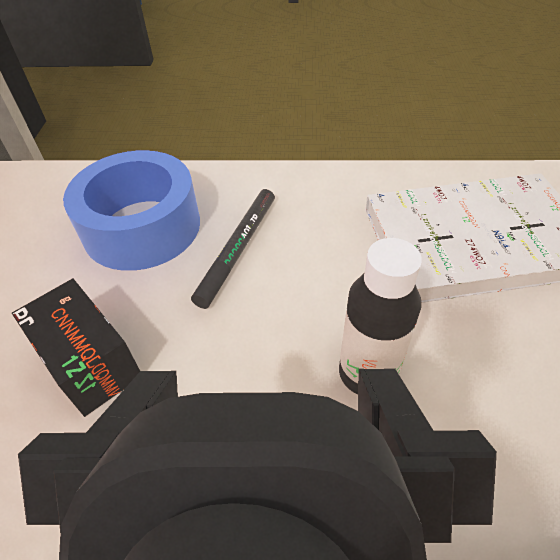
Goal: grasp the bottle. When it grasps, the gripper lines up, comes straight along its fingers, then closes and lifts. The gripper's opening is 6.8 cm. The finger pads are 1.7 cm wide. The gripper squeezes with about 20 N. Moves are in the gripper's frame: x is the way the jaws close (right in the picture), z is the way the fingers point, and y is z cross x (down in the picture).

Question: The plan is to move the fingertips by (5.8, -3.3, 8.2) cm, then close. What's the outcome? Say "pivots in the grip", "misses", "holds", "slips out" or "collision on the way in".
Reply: holds

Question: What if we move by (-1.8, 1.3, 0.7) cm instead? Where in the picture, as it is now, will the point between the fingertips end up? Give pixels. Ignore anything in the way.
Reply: (223, 415)

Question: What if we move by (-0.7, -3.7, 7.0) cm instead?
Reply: (259, 267)
